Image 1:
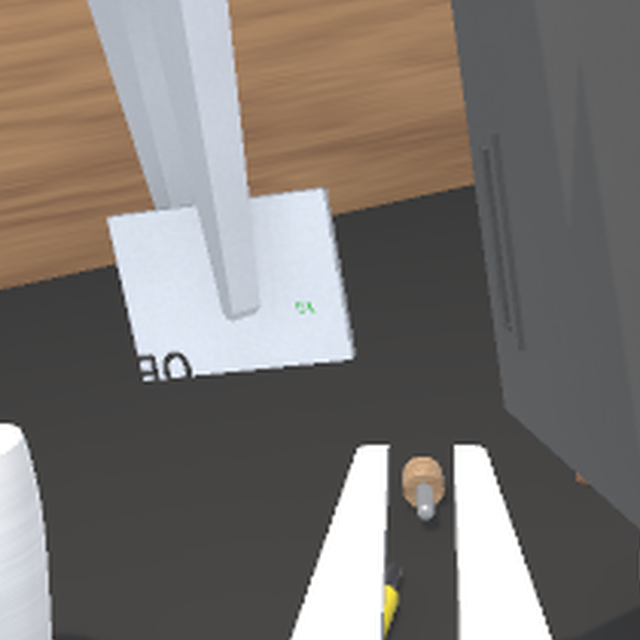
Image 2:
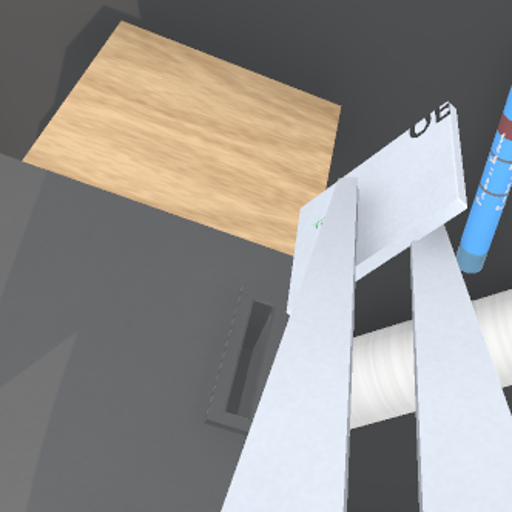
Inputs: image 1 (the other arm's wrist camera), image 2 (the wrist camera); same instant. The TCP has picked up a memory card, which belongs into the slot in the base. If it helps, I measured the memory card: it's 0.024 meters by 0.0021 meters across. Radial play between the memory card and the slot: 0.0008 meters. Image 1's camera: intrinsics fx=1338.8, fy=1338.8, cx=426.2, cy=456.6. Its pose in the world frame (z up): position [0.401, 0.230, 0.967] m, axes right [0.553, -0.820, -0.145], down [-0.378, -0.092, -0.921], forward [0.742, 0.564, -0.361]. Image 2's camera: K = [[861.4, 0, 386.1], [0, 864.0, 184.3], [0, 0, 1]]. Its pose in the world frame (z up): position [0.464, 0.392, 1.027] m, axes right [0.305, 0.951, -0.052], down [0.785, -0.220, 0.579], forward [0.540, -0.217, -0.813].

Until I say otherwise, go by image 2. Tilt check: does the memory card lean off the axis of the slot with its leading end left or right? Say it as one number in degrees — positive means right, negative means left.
-25

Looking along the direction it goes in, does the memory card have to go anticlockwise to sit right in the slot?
No

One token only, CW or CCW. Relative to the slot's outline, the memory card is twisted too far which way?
CCW
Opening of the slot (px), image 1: (495, 240)
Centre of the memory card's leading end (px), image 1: (339, 274)
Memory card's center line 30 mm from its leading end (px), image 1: (140, 297)
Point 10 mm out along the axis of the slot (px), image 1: (428, 254)
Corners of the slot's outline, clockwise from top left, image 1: (479, 148), (487, 151), (510, 329), (502, 324)
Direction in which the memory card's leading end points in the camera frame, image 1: [0.97, -0.08, -0.23]
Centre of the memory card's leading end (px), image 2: (297, 261)
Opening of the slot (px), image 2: (251, 354)
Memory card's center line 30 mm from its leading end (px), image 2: (446, 157)
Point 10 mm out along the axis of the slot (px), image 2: (270, 315)
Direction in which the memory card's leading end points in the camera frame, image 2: [-0.75, 0.53, 0.40]
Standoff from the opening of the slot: 22.9 mm
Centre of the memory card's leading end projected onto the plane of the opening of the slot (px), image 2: (253, 353)
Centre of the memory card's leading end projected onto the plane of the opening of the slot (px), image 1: (495, 242)
